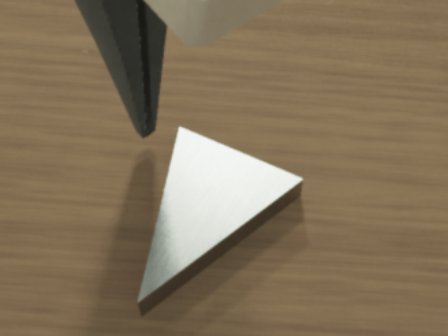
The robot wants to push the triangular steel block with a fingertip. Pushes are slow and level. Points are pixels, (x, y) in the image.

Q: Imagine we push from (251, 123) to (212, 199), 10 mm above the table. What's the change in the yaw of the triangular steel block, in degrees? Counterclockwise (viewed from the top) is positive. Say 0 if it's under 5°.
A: 0
